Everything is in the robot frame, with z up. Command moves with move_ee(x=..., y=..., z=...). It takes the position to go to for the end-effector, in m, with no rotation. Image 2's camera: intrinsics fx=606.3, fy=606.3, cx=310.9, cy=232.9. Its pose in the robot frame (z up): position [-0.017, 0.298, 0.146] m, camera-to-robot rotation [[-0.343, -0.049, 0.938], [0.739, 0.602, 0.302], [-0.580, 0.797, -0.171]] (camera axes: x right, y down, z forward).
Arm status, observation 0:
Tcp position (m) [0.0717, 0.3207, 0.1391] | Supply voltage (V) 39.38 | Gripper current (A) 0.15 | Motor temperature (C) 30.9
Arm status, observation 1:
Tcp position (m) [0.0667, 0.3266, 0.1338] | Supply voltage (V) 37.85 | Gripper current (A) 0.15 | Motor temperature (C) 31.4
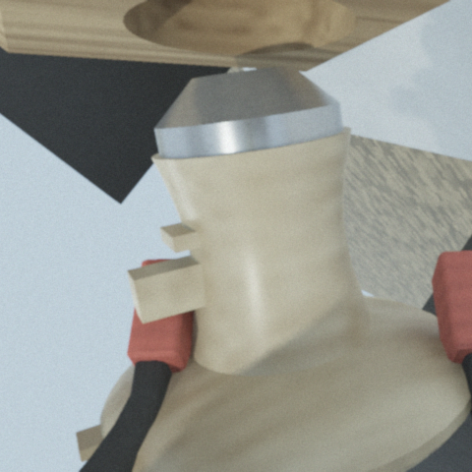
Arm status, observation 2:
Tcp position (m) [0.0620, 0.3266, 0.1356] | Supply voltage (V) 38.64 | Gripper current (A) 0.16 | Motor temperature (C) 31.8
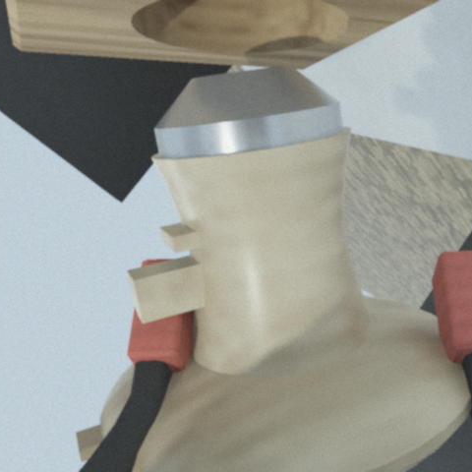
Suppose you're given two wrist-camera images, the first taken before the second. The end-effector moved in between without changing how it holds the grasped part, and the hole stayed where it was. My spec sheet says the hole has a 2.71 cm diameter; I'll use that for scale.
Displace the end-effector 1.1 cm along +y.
move_ee(x=0.0620, y=0.3376, z=0.1356)

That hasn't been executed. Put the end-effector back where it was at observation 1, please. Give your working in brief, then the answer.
Now at [0.0620, 0.3266, 0.1356]
Move by [0.0047, 0.0000, -0.0018]
x: 0.0620 + 0.0047 = 0.0667
y: 0.3266 + 0.0000 = 0.3266
z: 0.1356 - 0.0018 = 0.1338
Answer: move_ee(x=0.0667, y=0.3266, z=0.1338)

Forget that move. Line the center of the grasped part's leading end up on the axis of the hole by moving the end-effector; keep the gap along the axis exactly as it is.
move_ee(x=0.0619, y=0.3269, z=0.1354)
